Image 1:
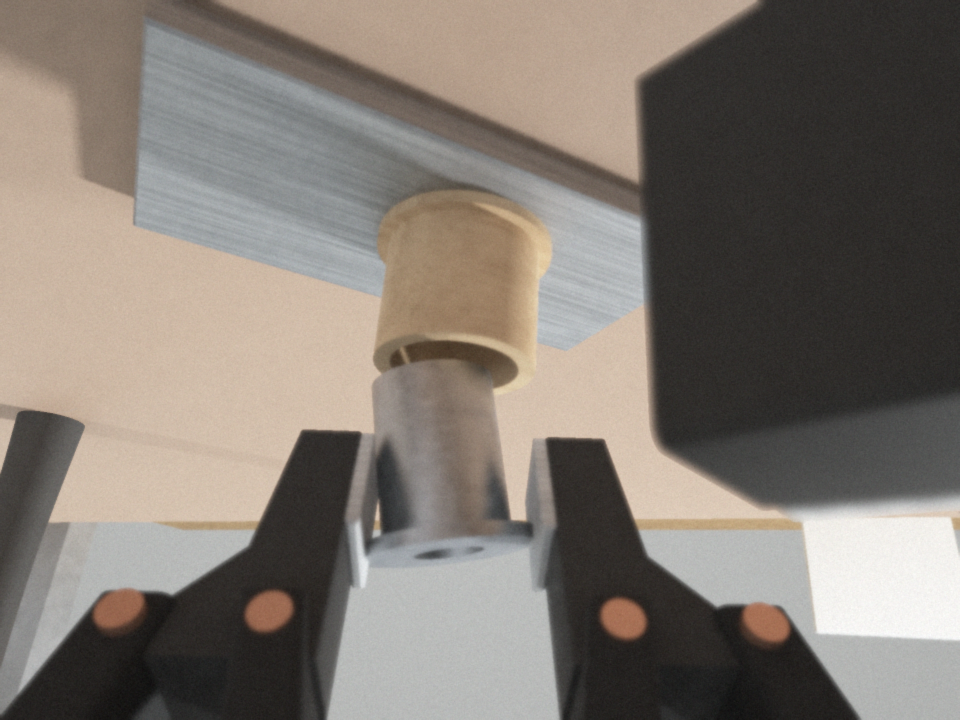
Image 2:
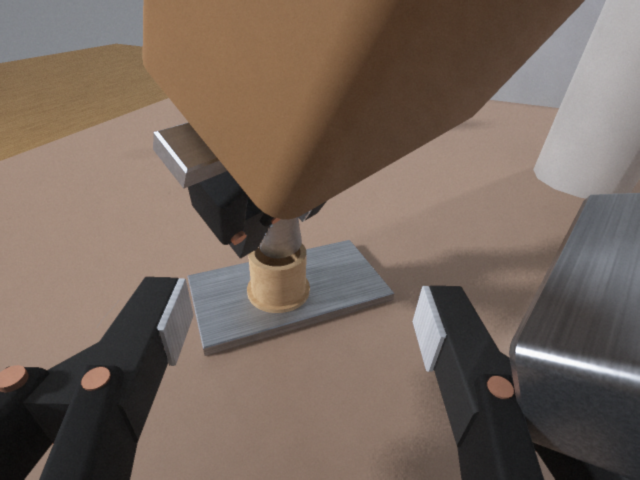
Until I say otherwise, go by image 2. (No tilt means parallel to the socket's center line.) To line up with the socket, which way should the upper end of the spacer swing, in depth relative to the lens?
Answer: Away from the lens
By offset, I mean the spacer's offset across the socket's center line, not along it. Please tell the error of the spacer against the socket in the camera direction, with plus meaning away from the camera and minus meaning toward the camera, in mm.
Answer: +3.3 mm
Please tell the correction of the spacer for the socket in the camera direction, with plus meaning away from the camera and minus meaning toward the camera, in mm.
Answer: -3.3 mm
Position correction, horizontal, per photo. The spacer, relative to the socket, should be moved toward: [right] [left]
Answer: Left
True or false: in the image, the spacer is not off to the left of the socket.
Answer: True
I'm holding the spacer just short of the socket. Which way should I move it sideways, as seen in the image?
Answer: Left.
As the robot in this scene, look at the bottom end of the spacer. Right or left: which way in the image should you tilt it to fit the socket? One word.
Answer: left
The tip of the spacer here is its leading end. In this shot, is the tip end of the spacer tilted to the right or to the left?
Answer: It's tilted to the right.
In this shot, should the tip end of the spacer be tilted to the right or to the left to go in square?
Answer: It should be tilted to the left.
